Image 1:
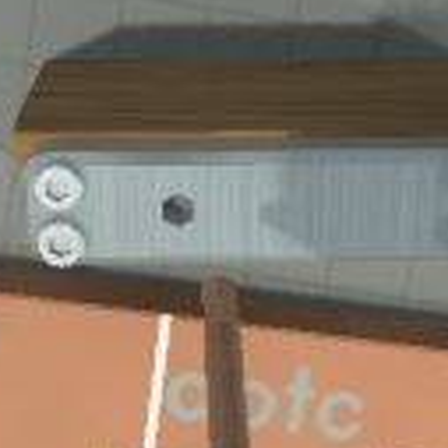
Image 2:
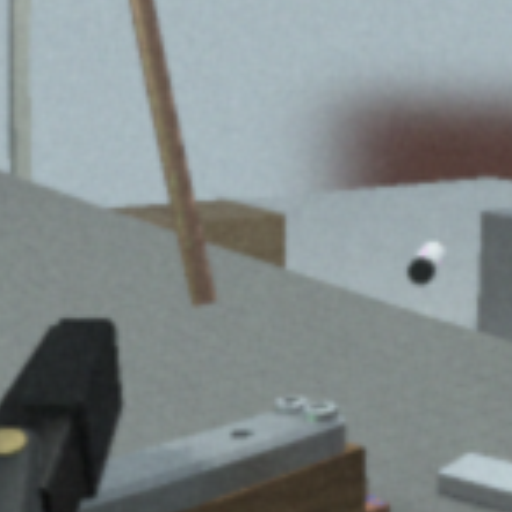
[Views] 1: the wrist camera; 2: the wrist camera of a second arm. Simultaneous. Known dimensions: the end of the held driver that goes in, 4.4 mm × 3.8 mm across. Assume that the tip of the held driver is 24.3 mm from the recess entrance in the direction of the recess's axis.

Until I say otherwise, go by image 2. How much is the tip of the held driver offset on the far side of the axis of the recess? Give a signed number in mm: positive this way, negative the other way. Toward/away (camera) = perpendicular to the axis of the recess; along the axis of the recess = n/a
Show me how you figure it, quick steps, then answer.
Image 2: tip at (204, 304), recess at (241, 434)
Image 1: tip at (219, 288), recess at (178, 210)
Let g be the gap along the axis, d the offset away from image 2's camera, and s the offset to the right in image 2
s ≈ -4.4 mm
In image 2 it looks 22.5 mm out along the axis: 0.96 g + 0.29 d = 22.5
In image 1 it looks 8.9 mm out along the axis: 0.35 g + 0.76 d - 0.55 s = 8.9
Solving: g = 24.2 mm, d = -2.6 mm
Answer: -2.6
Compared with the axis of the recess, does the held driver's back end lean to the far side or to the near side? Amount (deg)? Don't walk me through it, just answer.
8° to the far side
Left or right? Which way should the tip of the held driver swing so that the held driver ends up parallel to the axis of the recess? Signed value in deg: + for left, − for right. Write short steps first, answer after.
Tip at (204, 304)
50 mm back along its center line: (145, 23)
If it were straight, that would be at (183, 10)
The difference has a component of 39.8 px left
At about 5.81 px/mm, that's 39.8 / 5.81 = 6.9 mm
Its back end leans asin(6.9 / 50) = 8° that way, so its tip points right
Answer: 8
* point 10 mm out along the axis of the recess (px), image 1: (177, 238)
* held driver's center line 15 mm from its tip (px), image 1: (224, 363)
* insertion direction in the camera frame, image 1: [0.00, -0.55, 0.83]
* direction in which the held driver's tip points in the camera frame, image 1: [-0.03, -0.70, 0.72]
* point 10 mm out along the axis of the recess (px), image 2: (237, 379)
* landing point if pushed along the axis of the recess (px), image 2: (217, 440)
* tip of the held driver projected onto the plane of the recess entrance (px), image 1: (217, 214)
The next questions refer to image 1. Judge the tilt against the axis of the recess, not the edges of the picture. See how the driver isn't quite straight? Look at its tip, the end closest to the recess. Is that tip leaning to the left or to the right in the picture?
Left
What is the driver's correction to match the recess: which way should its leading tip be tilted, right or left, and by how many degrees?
Right, 2 degrees
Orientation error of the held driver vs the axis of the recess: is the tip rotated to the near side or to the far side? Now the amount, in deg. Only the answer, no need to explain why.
11° to the near side
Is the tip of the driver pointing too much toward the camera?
Yes
